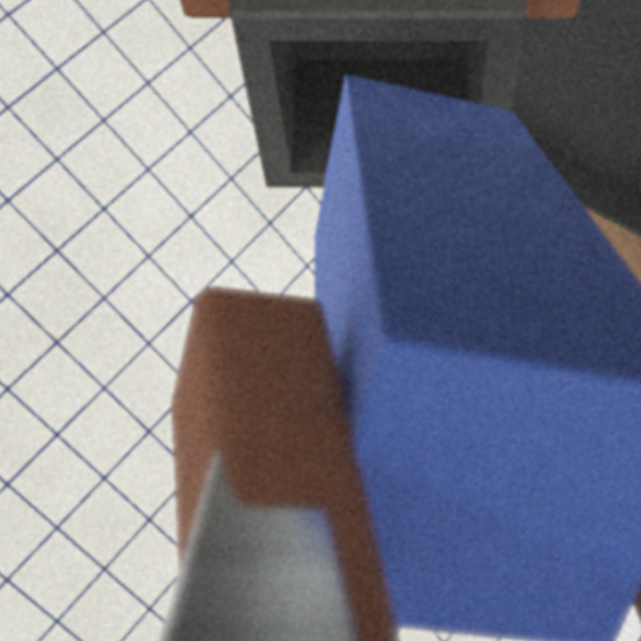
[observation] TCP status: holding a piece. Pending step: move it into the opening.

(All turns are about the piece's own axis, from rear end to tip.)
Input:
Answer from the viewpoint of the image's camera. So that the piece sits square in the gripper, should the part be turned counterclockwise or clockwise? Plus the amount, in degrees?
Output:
2° clockwise
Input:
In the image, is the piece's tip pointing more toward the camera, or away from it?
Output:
away
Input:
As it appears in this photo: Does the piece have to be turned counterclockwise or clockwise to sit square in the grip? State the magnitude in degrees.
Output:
2° clockwise
